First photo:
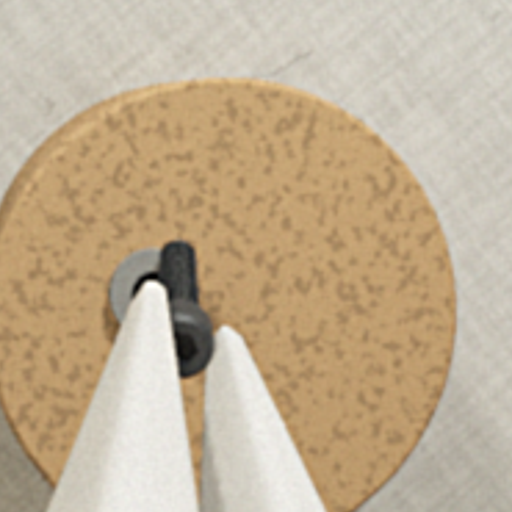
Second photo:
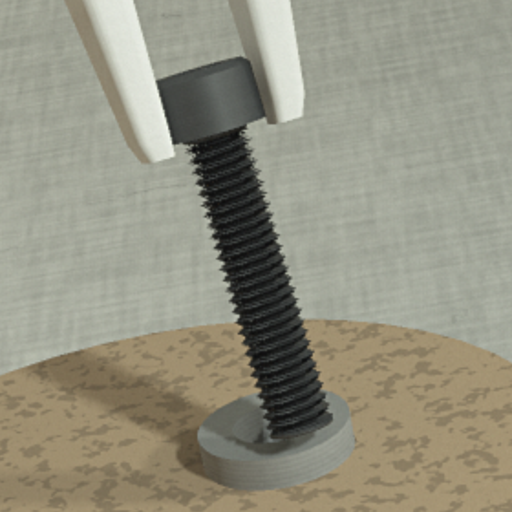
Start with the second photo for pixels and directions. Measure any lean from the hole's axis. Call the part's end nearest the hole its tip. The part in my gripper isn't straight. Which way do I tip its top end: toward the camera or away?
Toward the camera.
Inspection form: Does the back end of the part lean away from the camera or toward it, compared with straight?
The back end leans 17° away from the camera.
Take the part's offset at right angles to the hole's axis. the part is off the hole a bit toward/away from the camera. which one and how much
toward, 6.4 mm
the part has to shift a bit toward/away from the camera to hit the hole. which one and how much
away, 6.4 mm
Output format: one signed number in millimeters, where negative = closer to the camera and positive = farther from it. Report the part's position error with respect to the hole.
-6.4
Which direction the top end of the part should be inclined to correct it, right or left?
It should be inclined to the right.
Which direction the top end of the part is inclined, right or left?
It is inclined to the left.
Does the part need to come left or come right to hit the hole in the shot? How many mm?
Left, 2.3 mm
